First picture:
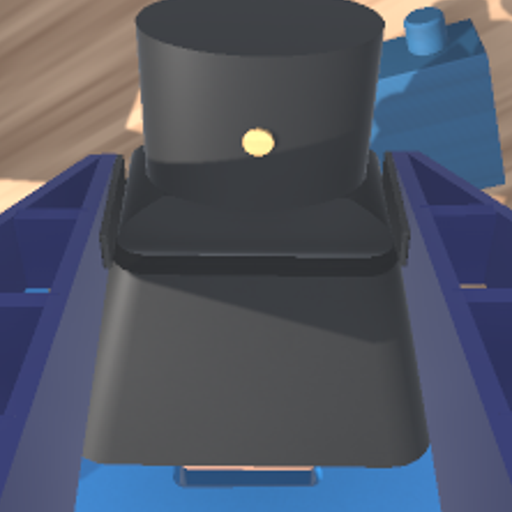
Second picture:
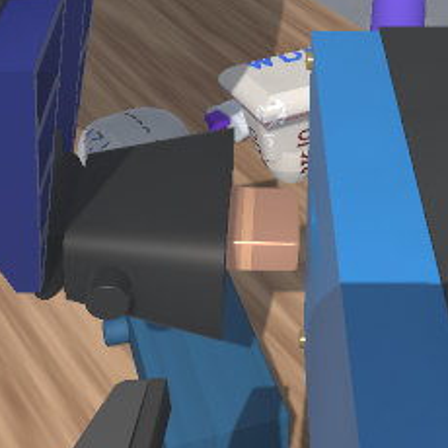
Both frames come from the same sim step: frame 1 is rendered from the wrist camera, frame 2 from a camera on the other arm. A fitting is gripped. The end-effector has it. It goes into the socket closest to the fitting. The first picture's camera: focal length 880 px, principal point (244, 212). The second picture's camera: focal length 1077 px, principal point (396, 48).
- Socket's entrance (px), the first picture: (247, 459)
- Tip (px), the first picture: (248, 450)
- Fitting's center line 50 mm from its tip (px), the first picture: (254, 228)
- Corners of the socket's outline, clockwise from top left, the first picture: (181, 438), (313, 437), (316, 481), (178, 482)
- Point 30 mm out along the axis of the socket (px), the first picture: (244, 338)
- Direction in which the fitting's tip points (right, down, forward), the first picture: [-0.01, 0.77, 0.64]
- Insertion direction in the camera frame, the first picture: [0.01, 0.79, 0.61]
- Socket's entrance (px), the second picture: (315, 233)
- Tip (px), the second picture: (297, 228)
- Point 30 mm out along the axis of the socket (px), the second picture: (186, 236)
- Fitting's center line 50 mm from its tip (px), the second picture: (80, 223)
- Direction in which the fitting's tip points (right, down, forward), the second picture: [0.99, 0.05, 0.13]
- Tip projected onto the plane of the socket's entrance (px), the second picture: (315, 228)
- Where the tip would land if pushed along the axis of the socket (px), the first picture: (248, 465)
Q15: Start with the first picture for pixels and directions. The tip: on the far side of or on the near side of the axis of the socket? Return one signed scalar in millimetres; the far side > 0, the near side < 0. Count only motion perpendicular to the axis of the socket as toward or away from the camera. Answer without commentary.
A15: -1
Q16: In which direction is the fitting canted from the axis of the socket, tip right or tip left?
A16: Left
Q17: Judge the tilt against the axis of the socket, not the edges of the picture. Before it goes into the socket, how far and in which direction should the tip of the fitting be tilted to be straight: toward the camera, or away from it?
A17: 2° toward the camera
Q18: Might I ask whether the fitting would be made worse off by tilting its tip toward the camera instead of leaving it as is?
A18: No
